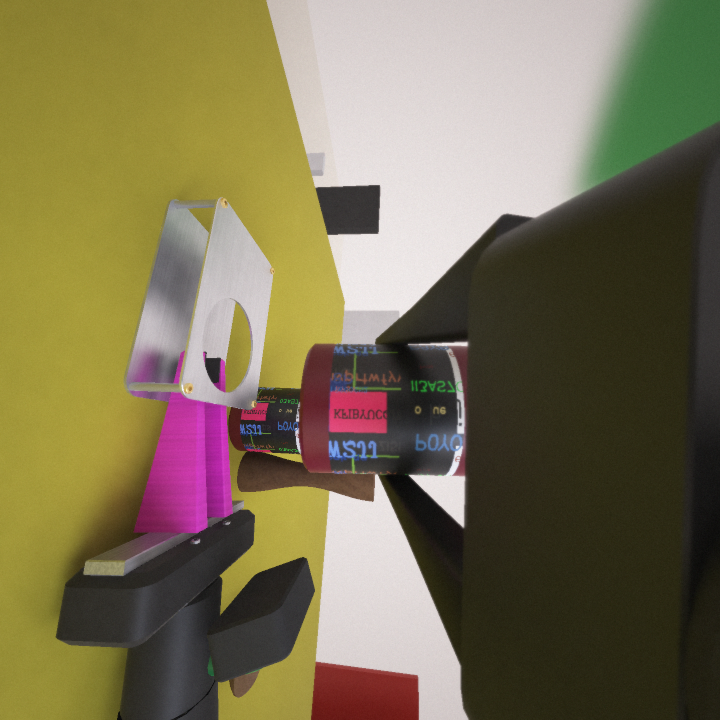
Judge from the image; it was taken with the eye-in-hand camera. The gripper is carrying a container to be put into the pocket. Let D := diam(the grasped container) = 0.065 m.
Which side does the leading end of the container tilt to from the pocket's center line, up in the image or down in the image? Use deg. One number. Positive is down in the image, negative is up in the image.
1

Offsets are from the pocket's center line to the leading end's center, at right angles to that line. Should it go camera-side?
No.

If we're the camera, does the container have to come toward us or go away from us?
away from us

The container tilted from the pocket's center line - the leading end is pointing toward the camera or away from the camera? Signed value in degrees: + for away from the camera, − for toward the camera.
-5

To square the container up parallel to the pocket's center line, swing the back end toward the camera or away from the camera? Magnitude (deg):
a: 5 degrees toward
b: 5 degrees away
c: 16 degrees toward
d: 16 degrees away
a

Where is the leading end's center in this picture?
(311, 405)

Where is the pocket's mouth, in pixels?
(231, 345)

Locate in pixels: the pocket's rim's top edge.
(234, 299)

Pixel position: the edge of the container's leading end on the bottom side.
(310, 465)

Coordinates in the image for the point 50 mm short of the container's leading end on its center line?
(407, 407)

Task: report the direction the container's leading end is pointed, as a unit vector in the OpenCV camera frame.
[-1.00, -0.02, 0.02]

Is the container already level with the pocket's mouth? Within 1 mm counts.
no

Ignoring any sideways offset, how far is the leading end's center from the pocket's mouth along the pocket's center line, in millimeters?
73.9 mm

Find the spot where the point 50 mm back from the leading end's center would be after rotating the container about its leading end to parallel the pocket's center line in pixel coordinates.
(408, 409)

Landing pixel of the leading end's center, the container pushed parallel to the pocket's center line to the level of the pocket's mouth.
(179, 400)
